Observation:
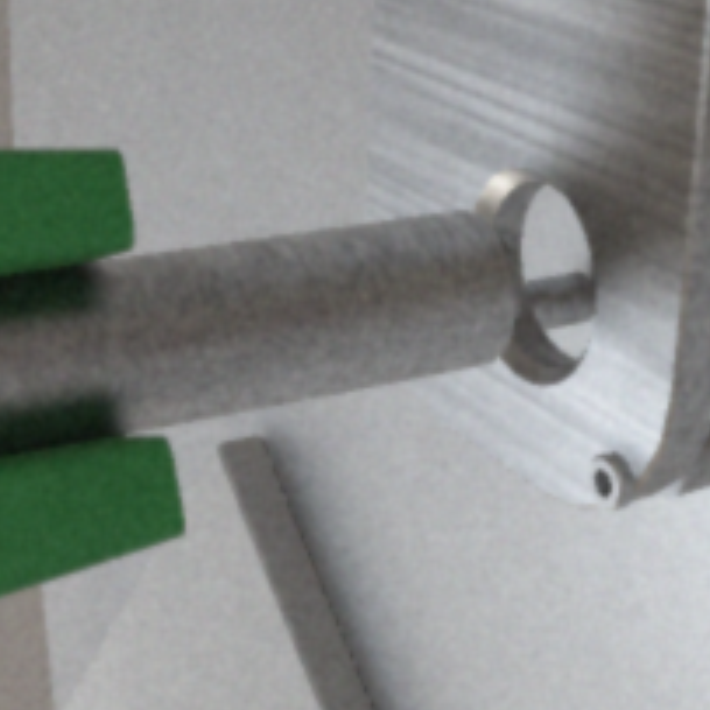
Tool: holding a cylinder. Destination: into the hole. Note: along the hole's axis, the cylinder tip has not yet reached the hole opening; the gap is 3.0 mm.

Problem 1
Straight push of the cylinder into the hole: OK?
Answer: Yes. It's lined up and straight, so push it straight in.

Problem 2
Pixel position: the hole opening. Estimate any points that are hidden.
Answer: (528, 277)

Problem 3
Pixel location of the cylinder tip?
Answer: (492, 284)

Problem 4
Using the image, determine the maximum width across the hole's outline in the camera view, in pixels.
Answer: 189

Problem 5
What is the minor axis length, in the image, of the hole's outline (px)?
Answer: 106

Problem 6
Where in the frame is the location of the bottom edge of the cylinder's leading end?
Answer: (501, 335)

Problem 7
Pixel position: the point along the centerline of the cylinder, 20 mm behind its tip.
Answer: (263, 322)

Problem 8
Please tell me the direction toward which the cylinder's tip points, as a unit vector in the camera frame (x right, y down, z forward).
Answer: [0.84, -0.11, 0.54]

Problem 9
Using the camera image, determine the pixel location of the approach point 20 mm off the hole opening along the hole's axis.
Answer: (304, 316)

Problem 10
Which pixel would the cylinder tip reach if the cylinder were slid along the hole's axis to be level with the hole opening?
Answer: (524, 278)

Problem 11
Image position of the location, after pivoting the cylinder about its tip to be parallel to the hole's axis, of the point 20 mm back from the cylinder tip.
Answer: (263, 324)
